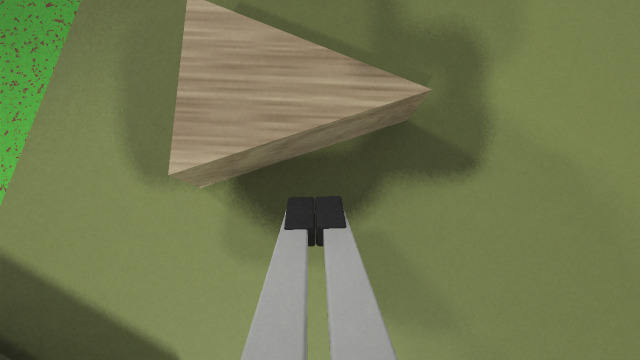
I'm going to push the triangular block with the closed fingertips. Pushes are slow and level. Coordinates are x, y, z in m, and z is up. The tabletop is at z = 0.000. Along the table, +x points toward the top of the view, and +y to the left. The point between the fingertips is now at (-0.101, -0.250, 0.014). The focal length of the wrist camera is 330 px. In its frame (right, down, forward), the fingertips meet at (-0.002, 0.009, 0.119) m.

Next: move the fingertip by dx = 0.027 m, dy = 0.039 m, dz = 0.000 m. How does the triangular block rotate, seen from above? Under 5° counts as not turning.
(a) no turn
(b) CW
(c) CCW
b

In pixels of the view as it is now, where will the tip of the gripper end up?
(211, 132)
